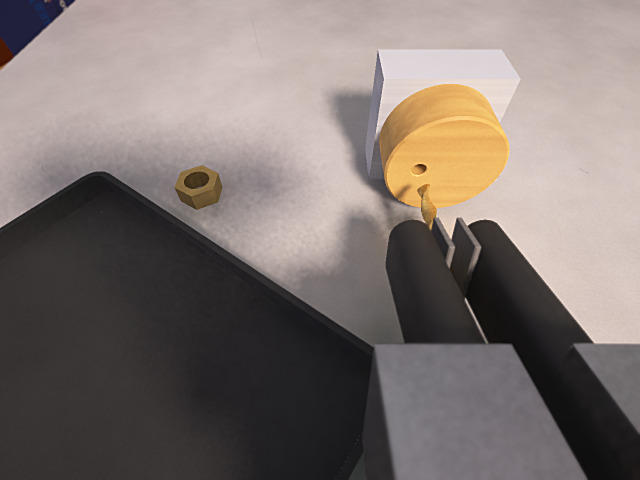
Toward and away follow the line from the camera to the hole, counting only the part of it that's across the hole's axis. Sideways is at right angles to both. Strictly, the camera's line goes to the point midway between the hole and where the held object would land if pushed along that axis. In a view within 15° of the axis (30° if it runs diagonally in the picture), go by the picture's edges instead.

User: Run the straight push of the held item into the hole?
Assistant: Yes. It's lined up and straight, so slide it straight in.

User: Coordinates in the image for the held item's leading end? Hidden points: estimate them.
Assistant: [423, 187]

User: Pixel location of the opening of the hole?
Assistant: [418, 170]

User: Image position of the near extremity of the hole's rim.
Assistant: [417, 165]

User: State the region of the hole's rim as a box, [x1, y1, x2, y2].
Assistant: [411, 164, 426, 175]

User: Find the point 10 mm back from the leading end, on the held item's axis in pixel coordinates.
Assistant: [428, 209]

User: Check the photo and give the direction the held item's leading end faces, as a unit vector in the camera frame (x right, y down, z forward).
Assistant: [0.00, -0.80, 0.60]

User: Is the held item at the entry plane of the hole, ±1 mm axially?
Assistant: No

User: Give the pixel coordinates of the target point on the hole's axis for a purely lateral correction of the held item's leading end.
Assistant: [423, 187]

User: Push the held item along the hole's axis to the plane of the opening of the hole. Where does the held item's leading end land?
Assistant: [418, 170]

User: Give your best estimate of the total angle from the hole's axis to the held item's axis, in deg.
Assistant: 0
